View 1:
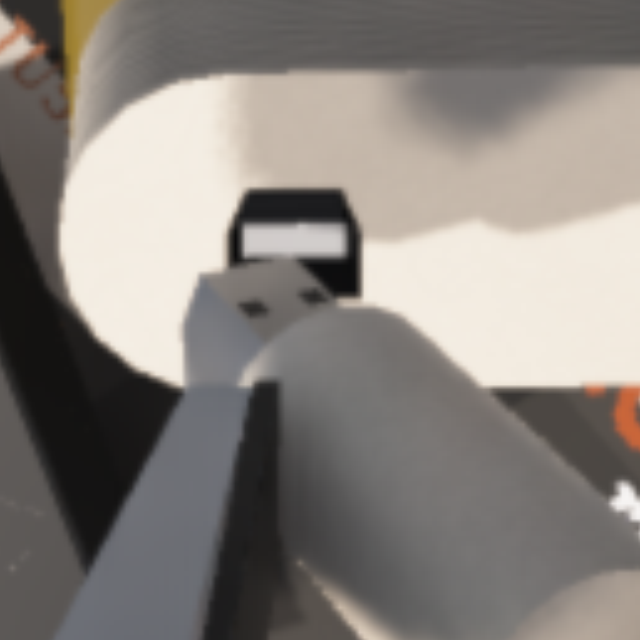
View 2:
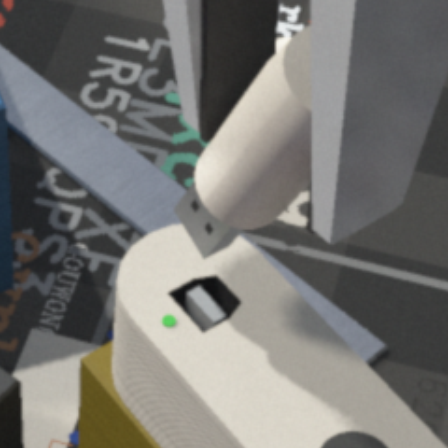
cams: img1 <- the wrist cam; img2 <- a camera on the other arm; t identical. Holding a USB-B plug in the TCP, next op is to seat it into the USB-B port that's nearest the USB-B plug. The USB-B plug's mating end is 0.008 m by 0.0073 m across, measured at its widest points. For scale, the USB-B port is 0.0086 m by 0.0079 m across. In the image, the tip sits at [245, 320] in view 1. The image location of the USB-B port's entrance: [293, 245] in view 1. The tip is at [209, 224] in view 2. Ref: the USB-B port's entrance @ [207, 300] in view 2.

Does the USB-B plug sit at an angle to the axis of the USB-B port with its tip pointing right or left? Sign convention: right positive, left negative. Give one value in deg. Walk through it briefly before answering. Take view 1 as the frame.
Tip at [245, 320]
30 mm back along its center line: [490, 579]
If it were straight, that would be at [258, 633]
The difference has a component of 237.0 px right
At about 21.55 px/mm, that's 237.0 / 21.55 = 11.0 mm
Its rear end leans asin(11.0 / 30) = 22° that way, so its tip points left
Answer: -22
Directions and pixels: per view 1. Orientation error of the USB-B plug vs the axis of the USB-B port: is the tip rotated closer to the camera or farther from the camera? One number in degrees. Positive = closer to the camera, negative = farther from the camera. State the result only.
-1
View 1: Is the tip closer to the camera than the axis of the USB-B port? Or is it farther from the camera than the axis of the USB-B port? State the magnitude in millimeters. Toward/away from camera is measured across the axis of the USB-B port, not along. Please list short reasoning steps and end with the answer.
View 1: tip at [245, 320], USB-B port at [293, 245]
View 2: tip at [209, 224], USB-B port at [207, 300]
Let g be the gap along the axis, d the offset away from view 1's camera, and s the offset to the right in view 1
s ≈ -3.2 mm
In view 1 it looks 4.0 mm out along the axis: 0.45 g + 0.89 d + 0.02 s = 4.0
In view 2 it looks 10.1 mm out along the axis: 0.63 g - 0.56 d - 0.54 s = 10.1
Solving: g = 12.0 mm, d = -1.5 mm
Answer: 1.5 mm closer
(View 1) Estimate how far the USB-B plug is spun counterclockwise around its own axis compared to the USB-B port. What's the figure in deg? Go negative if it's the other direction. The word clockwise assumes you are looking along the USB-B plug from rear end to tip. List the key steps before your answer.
Across its tip, its midline runs from [180, 333] to [308, 307]
Matched to the USB-B port, that would run from [180, 333] to [308, 307]
So it's rolled about 0°
Answer: 0
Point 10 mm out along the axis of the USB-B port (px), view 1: [300, 322]
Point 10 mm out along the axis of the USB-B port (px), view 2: [214, 253]
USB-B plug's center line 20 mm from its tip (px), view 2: [265, 155]
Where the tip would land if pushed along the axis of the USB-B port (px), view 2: [201, 281]
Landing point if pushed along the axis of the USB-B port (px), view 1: [241, 227]
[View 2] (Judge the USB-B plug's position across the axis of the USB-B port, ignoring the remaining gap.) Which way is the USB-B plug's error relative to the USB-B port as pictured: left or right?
Left
